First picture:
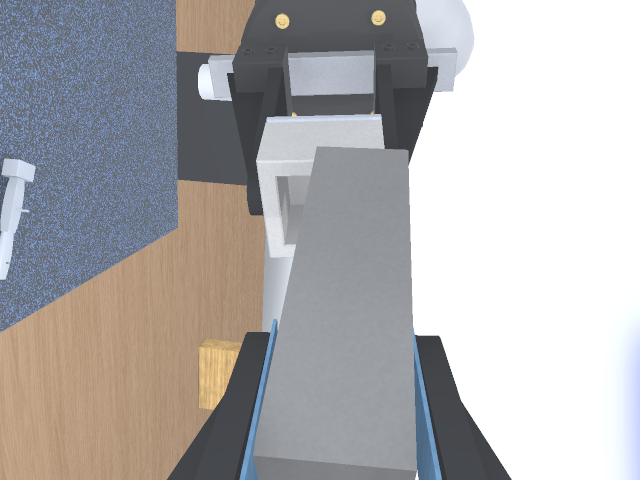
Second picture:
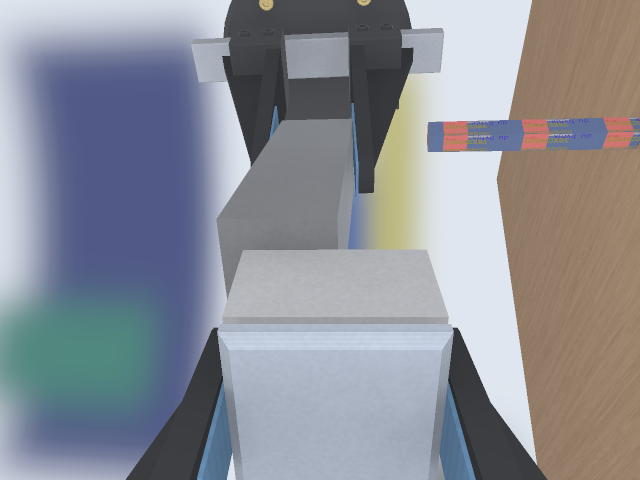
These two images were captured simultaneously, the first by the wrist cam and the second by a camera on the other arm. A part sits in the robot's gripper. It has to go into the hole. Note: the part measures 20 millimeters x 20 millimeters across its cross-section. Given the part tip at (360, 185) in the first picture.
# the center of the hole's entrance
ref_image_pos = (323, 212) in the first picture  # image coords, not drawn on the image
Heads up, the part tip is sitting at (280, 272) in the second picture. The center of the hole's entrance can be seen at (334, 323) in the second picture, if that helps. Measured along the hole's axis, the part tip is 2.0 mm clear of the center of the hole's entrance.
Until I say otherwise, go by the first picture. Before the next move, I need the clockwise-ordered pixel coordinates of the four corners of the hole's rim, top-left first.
(276, 177), (366, 175), (365, 244), (284, 245)

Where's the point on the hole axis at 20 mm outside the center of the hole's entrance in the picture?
(319, 267)

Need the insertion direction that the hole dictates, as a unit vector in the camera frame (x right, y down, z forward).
[0.04, -0.64, 0.77]

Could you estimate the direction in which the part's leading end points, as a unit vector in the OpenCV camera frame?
[0.11, -0.66, 0.75]

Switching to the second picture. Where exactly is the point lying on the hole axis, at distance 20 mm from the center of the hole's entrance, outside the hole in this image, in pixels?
(334, 266)

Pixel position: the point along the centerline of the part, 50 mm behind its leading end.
(311, 178)

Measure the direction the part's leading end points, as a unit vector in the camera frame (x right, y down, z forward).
[-0.09, 0.43, -0.90]

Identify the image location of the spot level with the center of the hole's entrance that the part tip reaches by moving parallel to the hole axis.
(279, 278)

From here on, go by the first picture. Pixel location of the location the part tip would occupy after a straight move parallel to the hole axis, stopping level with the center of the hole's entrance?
(360, 180)

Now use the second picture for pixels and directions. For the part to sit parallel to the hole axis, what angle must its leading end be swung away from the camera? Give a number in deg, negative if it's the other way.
+1

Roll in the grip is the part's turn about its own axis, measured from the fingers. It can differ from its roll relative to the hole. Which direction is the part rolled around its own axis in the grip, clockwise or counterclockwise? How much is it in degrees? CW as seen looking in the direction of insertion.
0°

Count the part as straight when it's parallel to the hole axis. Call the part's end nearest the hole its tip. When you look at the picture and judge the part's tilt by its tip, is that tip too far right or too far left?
The tip is too far left.

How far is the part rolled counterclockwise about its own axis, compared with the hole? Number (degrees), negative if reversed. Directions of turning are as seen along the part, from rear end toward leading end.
-2

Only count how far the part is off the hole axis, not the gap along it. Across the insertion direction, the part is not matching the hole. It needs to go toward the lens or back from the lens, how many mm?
Back from the lens, 8.3 mm.

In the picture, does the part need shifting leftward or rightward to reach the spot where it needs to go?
It needs shifting rightward.
